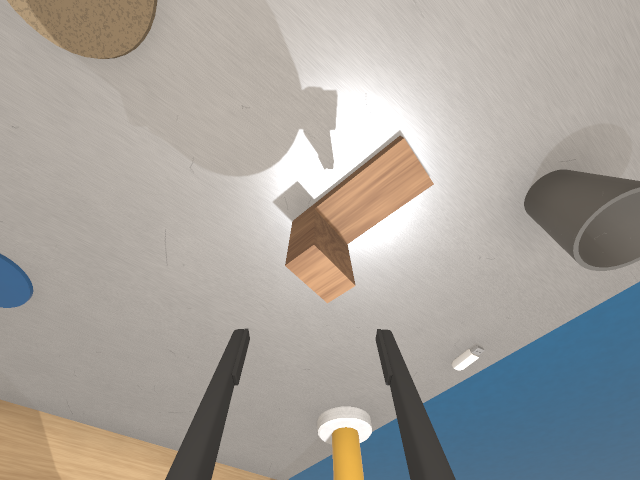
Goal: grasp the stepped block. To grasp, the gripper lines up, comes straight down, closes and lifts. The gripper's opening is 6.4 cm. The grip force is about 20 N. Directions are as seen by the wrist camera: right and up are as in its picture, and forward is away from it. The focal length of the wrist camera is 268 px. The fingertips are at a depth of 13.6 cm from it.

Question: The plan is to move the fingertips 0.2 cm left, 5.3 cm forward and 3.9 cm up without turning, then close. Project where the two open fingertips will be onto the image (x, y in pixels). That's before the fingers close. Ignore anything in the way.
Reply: [266, 251] and [357, 252]

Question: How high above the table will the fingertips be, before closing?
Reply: 7.8 cm

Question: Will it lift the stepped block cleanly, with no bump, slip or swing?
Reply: No.
